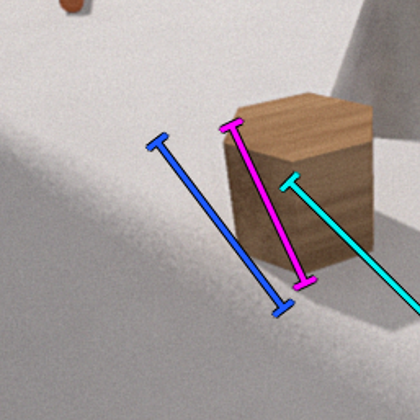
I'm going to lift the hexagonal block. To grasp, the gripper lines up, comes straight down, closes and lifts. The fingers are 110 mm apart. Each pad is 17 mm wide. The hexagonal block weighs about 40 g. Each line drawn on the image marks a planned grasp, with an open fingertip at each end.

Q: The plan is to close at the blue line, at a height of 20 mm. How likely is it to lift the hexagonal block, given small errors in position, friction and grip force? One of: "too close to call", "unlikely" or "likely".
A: unlikely
